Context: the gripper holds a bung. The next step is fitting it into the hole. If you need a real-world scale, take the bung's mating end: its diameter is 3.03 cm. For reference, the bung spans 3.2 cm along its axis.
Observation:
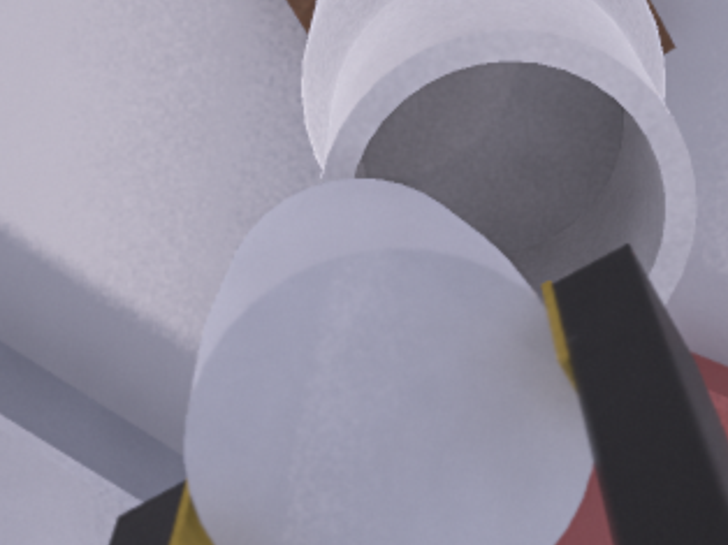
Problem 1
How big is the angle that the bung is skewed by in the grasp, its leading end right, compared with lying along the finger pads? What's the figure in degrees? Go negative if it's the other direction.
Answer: -7
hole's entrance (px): (506, 217)

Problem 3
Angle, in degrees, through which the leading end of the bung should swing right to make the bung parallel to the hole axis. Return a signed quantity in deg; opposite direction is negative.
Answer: 6

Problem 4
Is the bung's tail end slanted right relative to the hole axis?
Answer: yes
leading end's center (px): (357, 309)

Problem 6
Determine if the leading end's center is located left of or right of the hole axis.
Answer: left

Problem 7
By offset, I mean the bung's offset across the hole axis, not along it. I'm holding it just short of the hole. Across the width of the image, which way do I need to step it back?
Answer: To the right.

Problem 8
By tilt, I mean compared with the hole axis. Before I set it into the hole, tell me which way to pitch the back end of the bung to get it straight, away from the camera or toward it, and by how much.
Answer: Away from the camera by 2°

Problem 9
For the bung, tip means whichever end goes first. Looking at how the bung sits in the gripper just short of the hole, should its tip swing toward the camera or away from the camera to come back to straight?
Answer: Its tip should swing 2° toward the camera.
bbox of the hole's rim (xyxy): [349, 62, 664, 361]
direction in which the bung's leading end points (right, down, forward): [-0.11, -0.34, 0.93]
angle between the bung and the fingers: 7 deg
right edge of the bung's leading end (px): (491, 297)

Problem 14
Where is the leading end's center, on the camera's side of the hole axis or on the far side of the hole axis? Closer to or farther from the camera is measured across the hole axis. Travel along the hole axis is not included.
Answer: far side

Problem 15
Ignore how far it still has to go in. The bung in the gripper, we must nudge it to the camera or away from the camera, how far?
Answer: To the camera, 7 mm.
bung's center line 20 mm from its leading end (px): (378, 388)
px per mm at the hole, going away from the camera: 9.7
